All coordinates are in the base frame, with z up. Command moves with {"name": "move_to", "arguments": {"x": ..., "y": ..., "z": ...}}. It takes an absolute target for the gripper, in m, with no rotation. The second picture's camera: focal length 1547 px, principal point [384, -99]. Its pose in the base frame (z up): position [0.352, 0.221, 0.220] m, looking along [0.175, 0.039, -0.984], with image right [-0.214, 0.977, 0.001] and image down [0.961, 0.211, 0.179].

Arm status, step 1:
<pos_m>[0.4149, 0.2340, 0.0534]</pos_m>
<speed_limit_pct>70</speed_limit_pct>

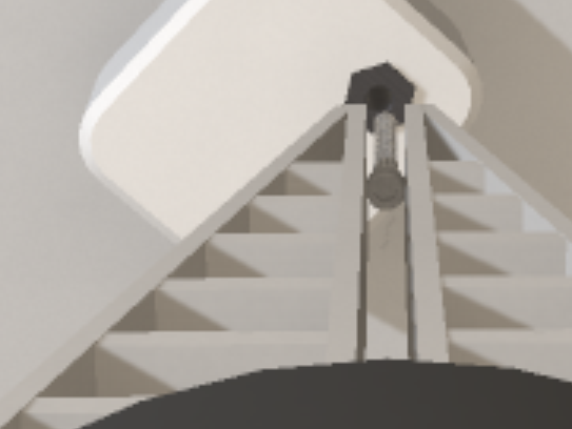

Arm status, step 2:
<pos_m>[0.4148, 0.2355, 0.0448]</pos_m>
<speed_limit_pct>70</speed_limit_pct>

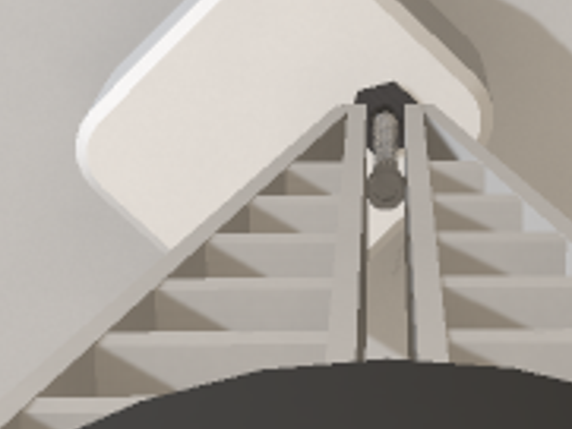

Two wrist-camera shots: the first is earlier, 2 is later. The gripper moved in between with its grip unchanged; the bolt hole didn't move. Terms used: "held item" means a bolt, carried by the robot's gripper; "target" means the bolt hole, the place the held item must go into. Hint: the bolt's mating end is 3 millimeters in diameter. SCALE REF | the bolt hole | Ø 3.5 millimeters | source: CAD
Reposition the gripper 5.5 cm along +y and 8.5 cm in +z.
{"name": "move_to", "arguments": {"x": 0.4148, "y": 0.2905, "z": 0.1298}}
